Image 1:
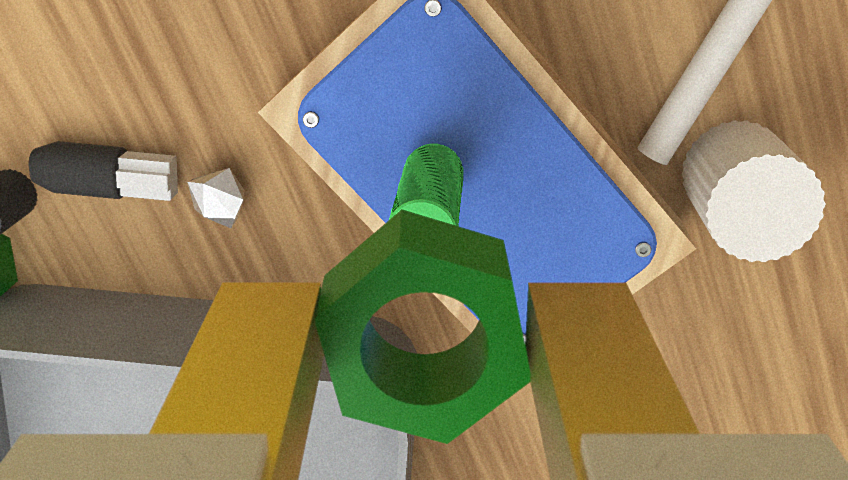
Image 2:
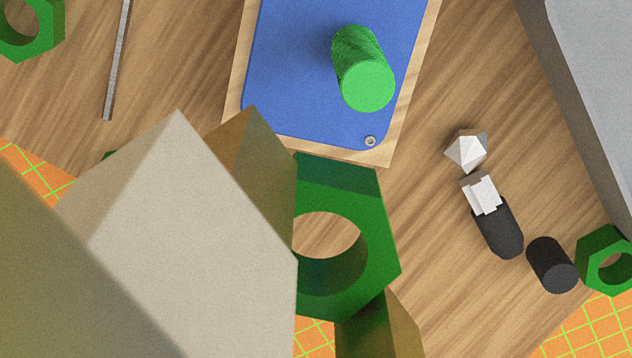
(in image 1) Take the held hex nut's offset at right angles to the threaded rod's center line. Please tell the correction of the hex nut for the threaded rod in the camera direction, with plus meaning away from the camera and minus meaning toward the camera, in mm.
+17 mm
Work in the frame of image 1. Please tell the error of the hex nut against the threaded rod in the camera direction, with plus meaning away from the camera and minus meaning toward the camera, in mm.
-17 mm
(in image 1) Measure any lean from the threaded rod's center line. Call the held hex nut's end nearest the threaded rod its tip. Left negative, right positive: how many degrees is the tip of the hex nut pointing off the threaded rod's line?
-4°
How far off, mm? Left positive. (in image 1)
-3 mm
